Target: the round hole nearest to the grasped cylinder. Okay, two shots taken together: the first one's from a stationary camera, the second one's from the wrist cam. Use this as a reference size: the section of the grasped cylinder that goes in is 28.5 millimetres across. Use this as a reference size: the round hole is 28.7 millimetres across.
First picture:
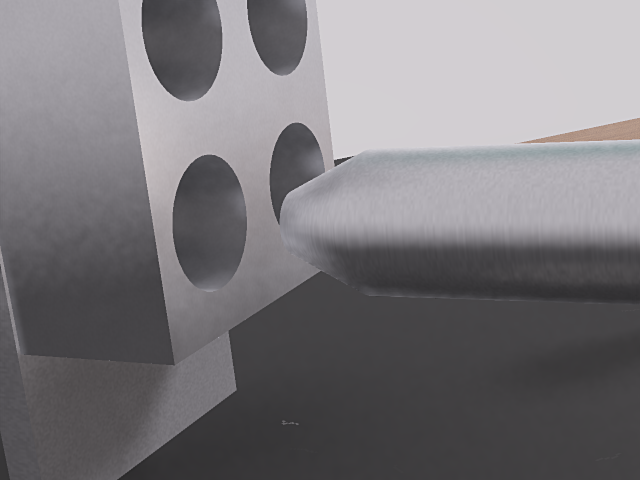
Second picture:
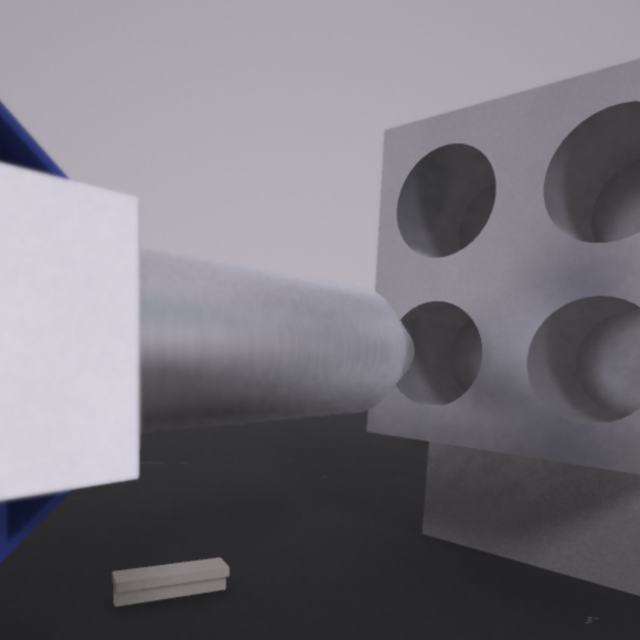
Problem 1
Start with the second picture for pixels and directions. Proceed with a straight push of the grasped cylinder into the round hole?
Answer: Yes. It's lined up and straight, so push it straight in.
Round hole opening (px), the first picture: (211, 223)
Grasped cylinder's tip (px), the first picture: (295, 222)
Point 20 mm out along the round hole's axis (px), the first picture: (295, 222)
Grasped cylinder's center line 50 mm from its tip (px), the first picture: (540, 222)
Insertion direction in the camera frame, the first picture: [-0.89, -0.01, 0.45]
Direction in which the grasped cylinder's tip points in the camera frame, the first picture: [-0.89, -0.01, 0.46]
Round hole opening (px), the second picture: (432, 354)
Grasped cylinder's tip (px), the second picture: (391, 352)
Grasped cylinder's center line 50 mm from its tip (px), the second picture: (239, 346)
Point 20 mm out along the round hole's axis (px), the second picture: (391, 352)
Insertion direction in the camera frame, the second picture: [0.69, -0.07, 0.72]
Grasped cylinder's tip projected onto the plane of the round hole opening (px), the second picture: (431, 354)
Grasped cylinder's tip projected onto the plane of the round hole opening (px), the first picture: (211, 222)
